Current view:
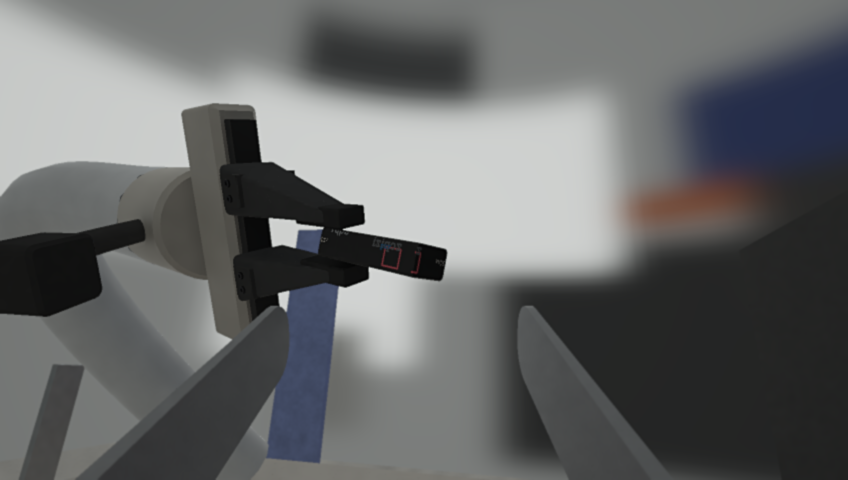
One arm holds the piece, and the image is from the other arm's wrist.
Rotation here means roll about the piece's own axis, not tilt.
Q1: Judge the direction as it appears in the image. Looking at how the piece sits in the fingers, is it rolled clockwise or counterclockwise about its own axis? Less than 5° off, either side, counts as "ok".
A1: Clockwise
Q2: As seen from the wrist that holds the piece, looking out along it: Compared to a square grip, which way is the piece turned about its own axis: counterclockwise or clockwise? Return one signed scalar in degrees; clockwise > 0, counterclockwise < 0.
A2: -19.9
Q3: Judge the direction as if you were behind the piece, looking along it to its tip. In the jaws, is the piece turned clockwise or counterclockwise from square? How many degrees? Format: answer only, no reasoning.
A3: 19.9° counterclockwise
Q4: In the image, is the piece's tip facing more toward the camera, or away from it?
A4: Toward
